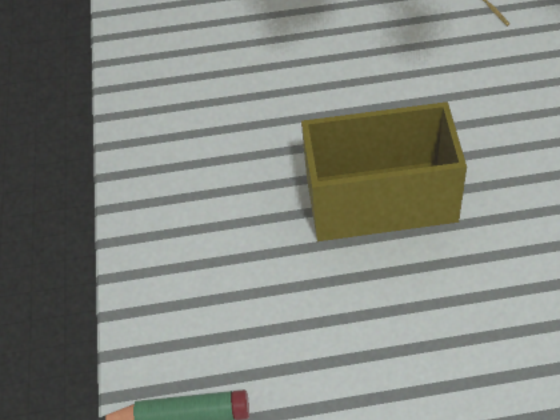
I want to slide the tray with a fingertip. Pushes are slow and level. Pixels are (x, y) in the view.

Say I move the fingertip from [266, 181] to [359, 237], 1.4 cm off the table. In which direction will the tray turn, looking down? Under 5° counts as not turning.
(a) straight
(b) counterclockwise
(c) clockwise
b
